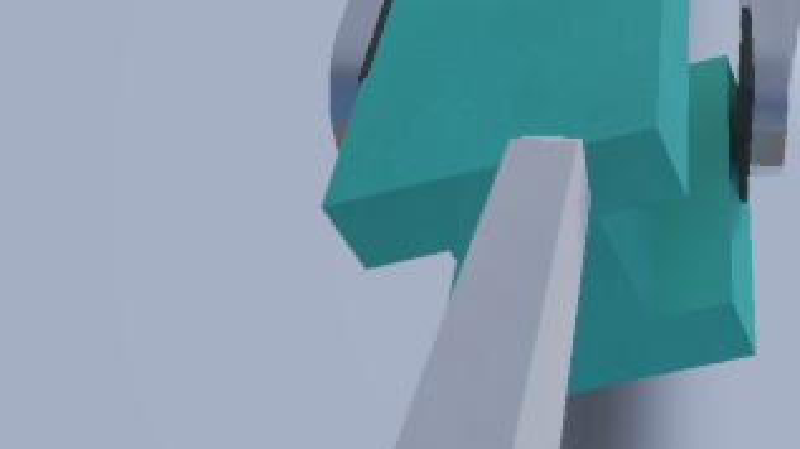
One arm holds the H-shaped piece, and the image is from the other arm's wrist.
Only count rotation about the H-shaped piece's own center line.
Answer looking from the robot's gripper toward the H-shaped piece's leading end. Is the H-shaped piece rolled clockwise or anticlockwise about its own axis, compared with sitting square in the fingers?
Clockwise

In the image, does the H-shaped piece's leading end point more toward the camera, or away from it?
Toward

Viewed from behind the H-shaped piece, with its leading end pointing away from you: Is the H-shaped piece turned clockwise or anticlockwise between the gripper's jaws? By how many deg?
19 degrees clockwise
